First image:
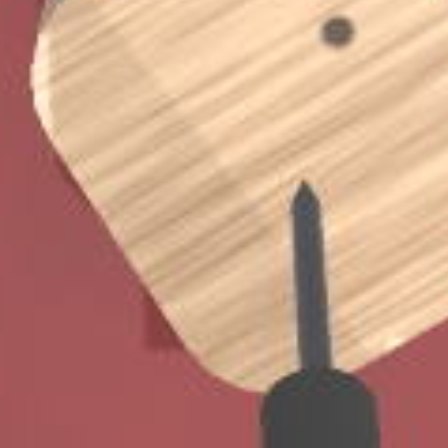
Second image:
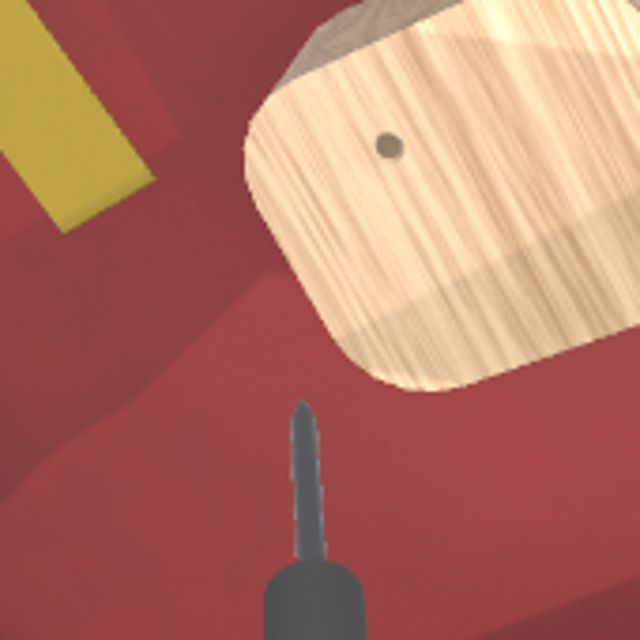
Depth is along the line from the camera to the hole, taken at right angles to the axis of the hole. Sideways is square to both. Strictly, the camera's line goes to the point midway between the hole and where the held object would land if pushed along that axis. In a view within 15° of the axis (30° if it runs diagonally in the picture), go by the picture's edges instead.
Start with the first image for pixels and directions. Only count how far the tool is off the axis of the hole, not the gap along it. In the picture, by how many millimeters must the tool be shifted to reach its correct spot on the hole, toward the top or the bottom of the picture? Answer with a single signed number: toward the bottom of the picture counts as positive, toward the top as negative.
-2 mm

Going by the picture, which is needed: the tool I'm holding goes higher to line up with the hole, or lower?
higher

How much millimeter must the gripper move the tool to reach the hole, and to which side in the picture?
6 mm to the right

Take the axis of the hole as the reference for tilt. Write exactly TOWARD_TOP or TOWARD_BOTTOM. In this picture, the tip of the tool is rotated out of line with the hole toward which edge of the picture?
TOWARD_TOP

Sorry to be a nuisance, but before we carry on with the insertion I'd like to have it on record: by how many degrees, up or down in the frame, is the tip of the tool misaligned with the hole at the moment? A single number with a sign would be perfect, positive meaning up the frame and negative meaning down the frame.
+17°
